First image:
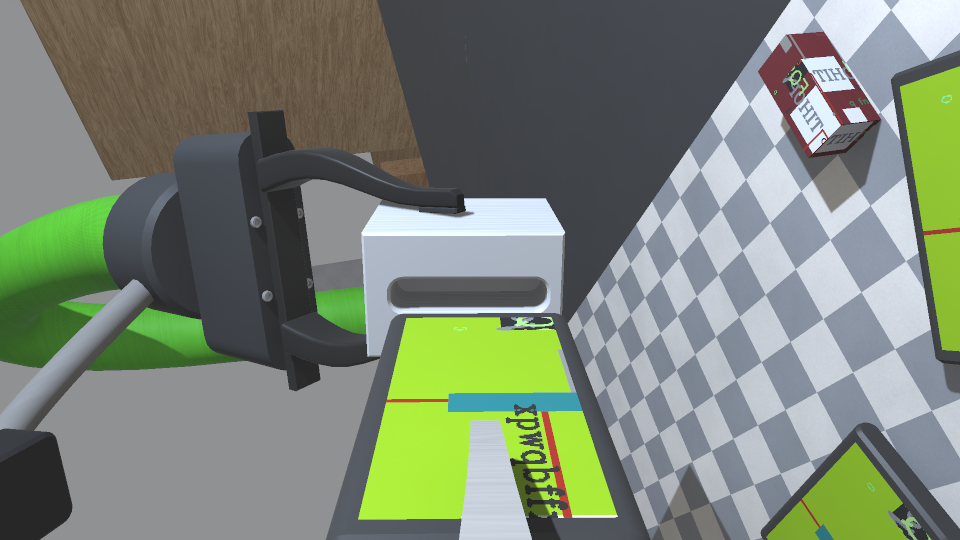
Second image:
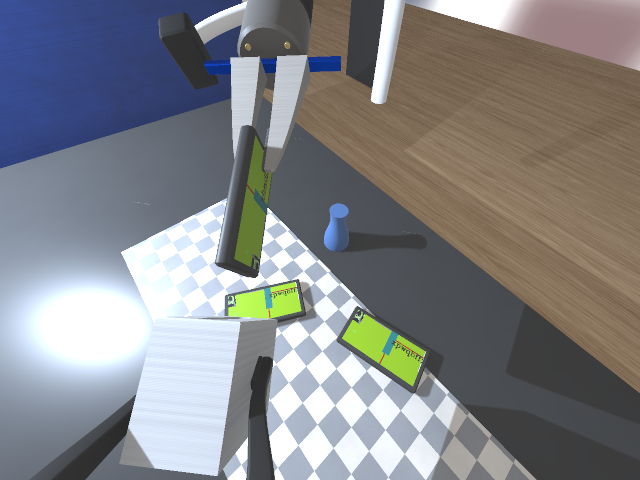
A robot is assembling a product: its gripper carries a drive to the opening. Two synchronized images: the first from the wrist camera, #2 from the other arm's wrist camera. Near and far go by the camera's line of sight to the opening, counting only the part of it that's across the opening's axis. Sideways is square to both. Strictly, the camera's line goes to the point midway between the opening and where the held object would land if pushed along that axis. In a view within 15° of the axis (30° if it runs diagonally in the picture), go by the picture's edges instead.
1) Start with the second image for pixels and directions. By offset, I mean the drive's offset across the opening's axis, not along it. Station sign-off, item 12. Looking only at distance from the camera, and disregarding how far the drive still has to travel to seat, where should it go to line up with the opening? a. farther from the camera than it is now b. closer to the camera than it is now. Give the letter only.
b

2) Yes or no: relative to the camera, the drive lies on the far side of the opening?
Yes

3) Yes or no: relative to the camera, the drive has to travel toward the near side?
Yes

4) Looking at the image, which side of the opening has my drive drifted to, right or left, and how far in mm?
Right, 1.2 mm
